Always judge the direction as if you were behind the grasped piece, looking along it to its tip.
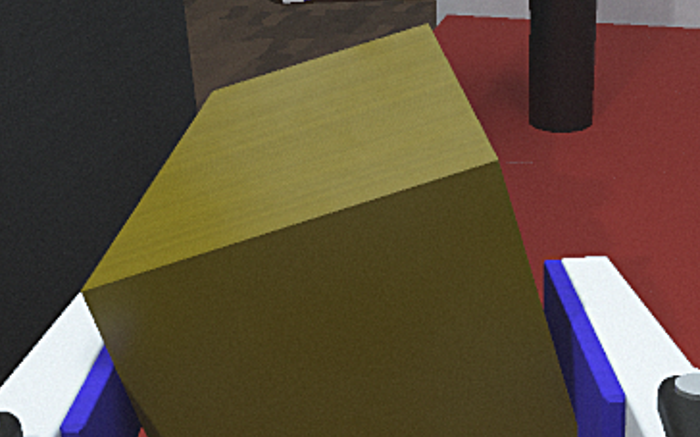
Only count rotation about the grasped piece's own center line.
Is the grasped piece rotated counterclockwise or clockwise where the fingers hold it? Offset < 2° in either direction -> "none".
counterclockwise
